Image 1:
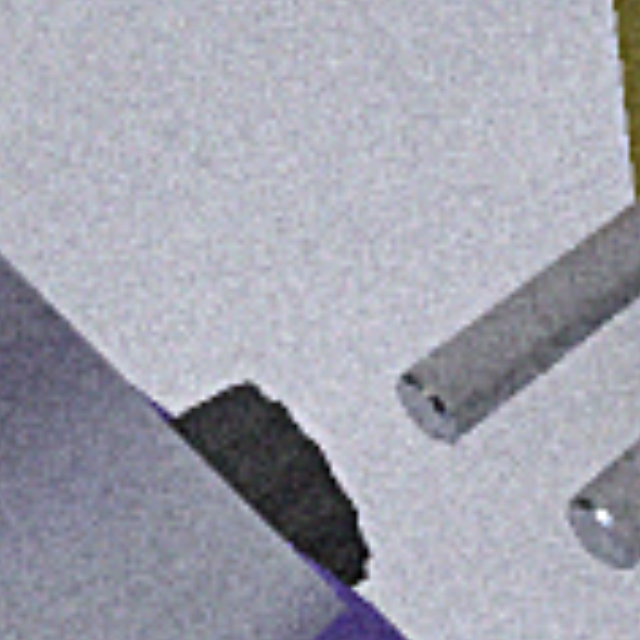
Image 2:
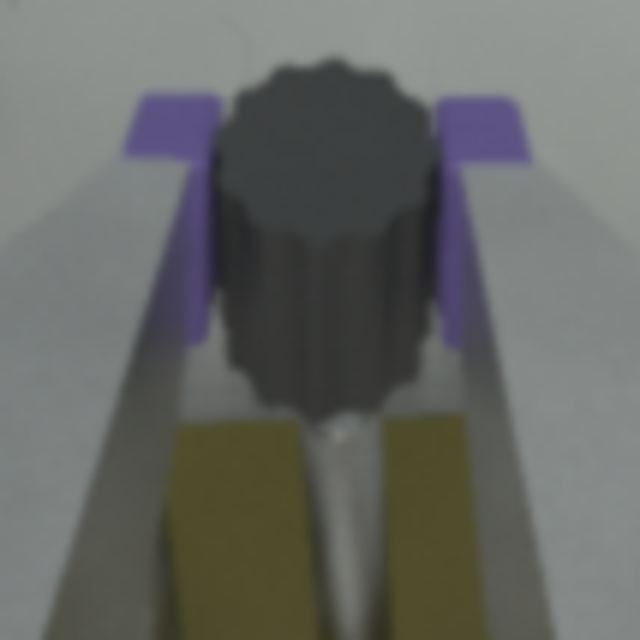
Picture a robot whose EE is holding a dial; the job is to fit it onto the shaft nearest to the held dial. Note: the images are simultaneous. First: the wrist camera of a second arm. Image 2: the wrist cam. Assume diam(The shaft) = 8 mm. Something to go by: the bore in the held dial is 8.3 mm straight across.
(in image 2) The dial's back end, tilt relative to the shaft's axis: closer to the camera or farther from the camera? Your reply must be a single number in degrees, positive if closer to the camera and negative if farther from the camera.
+5

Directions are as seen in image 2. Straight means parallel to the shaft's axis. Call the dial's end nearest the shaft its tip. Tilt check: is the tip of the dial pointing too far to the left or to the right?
left

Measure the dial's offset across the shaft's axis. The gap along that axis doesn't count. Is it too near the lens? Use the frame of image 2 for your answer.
Yes

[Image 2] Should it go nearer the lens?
No
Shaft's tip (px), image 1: (422, 412)
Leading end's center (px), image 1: (299, 482)
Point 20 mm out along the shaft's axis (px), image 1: (240, 551)
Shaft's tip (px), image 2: (336, 398)
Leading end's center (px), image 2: (326, 318)
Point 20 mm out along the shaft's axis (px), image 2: (323, 238)
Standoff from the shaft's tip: 13.1 mm
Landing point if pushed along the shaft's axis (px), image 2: (335, 423)
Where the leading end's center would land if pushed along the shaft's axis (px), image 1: (417, 394)
